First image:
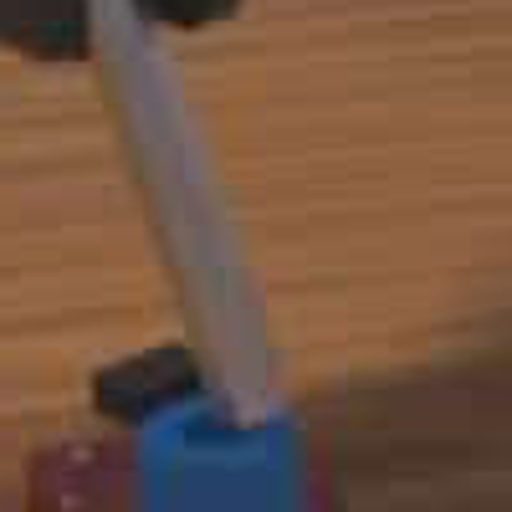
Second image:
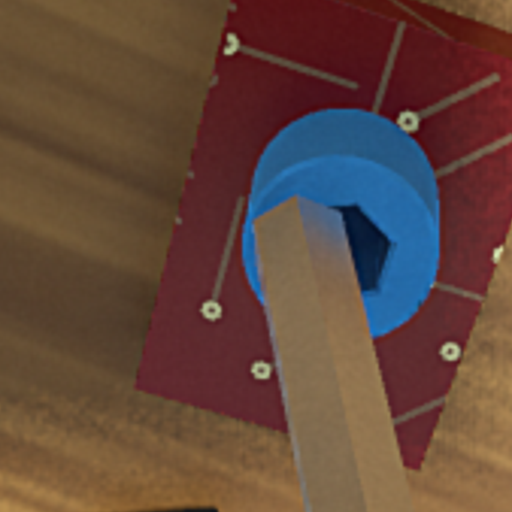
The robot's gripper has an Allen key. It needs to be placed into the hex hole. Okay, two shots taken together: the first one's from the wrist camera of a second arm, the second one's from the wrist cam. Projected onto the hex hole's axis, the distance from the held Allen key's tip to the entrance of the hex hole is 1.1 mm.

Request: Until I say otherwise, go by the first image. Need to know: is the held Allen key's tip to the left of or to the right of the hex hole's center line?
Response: right
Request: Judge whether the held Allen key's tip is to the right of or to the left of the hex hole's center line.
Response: right
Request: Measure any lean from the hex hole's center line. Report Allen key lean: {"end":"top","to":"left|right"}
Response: {"end":"top","to":"left"}
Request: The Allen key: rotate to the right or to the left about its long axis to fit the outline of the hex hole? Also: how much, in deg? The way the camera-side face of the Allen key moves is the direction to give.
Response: 18 degrees left
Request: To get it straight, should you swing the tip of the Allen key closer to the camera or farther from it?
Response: farther
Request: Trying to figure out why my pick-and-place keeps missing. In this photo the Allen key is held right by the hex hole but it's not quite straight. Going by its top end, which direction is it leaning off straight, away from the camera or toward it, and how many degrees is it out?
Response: Away from the camera, 6°
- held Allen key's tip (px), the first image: (257, 415)
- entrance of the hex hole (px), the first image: (217, 427)
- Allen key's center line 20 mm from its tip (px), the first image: (190, 226)
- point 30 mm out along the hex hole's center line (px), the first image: (208, 136)
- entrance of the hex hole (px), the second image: (340, 254)
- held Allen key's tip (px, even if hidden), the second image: (296, 233)
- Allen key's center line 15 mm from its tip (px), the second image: (326, 365)
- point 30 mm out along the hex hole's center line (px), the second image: (323, 447)
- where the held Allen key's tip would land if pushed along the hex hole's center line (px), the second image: (297, 227)
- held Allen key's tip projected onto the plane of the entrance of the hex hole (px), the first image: (258, 425)
